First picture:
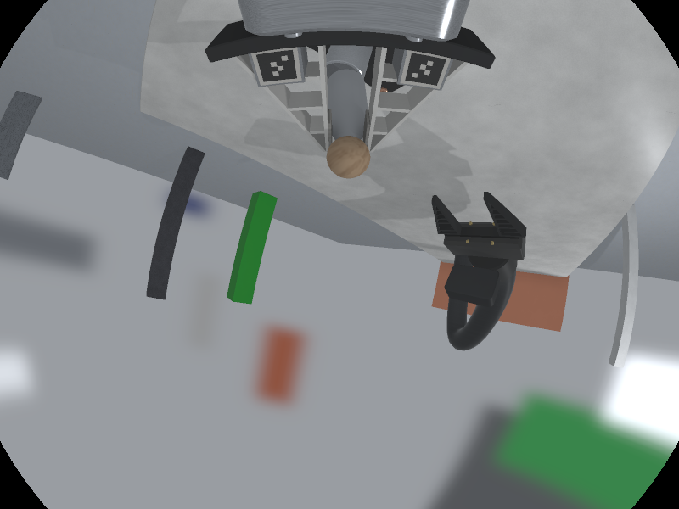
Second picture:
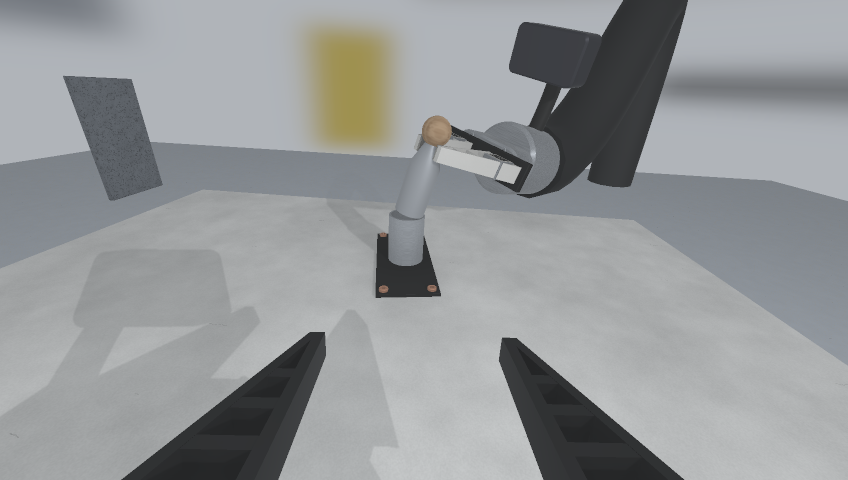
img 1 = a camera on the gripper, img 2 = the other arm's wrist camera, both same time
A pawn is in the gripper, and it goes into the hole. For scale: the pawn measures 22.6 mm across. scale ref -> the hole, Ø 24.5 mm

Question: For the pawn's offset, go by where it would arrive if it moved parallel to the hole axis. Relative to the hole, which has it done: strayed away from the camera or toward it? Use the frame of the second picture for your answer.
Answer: toward
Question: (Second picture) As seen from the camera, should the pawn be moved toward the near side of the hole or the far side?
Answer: far
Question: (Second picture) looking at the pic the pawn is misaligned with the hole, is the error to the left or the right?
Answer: to the right
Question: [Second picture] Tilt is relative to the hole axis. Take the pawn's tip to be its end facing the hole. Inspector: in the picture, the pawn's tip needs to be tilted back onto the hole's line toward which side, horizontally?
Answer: Right
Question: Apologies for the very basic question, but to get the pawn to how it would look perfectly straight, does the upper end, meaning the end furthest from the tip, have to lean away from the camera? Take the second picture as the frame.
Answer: Yes
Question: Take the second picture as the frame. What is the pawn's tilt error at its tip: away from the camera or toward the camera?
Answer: The tip is off by 3° away from the camera.
